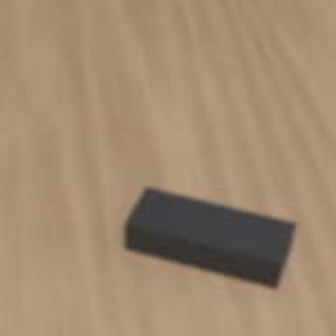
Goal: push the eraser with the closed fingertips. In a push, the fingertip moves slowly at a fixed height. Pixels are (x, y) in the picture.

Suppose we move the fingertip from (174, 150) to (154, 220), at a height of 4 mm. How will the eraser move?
It slides, and turns counterclockwise by about 20° (seen from above).

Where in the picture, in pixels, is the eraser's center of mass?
(209, 236)

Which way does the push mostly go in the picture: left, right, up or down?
down
